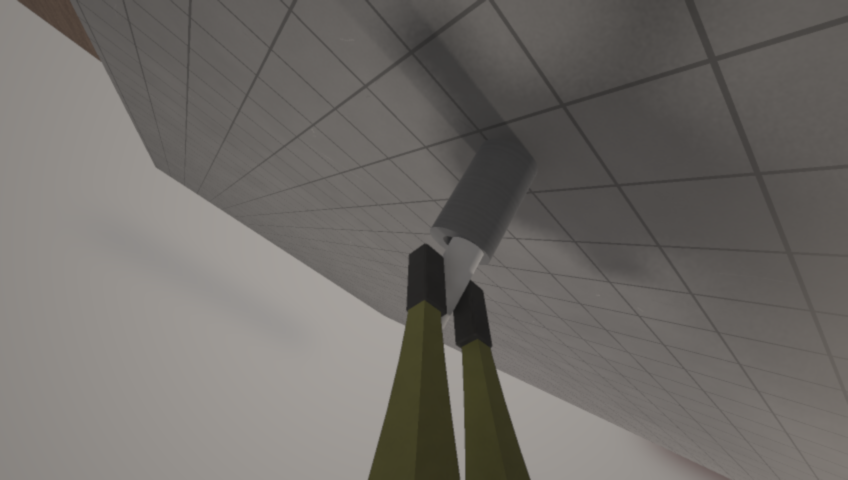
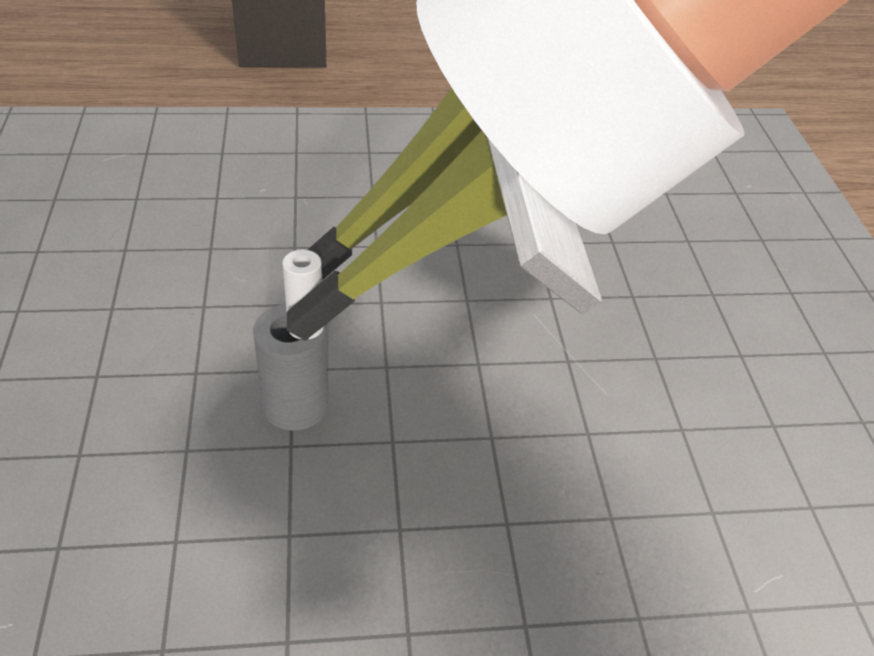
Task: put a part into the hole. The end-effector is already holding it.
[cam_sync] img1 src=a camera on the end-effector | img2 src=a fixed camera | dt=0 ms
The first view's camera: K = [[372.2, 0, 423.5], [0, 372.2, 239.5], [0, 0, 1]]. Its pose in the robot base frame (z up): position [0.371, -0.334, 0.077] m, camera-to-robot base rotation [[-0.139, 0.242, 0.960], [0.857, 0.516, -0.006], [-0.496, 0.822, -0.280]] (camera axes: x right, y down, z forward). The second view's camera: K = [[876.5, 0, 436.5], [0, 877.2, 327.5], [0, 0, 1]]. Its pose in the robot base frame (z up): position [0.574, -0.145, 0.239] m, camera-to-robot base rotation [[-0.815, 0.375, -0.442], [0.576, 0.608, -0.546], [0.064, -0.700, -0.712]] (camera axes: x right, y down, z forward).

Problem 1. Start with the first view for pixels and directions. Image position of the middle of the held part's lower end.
(467, 246)

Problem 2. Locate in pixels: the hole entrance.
(459, 246)

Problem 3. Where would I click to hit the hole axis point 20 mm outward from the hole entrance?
(429, 298)

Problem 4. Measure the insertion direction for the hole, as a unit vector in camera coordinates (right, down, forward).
[0.50, -0.82, 0.28]

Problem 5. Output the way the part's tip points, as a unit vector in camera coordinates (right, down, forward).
[0.50, -0.82, 0.28]

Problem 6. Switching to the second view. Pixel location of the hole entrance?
(289, 328)

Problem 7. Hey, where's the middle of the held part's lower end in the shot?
(305, 326)

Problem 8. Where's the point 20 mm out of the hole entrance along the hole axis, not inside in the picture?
(285, 282)

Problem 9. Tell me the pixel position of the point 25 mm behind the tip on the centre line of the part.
(302, 267)

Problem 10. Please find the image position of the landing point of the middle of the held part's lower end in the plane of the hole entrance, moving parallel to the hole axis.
(305, 326)

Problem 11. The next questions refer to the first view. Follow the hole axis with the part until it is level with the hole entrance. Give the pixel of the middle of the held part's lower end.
(467, 246)

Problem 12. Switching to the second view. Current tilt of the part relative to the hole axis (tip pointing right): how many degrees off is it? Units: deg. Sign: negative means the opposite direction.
0

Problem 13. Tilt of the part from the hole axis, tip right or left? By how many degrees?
0°

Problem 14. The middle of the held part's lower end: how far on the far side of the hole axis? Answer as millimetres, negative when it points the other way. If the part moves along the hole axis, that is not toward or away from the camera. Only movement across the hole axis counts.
0

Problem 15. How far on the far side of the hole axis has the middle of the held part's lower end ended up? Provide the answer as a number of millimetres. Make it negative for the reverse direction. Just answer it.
0
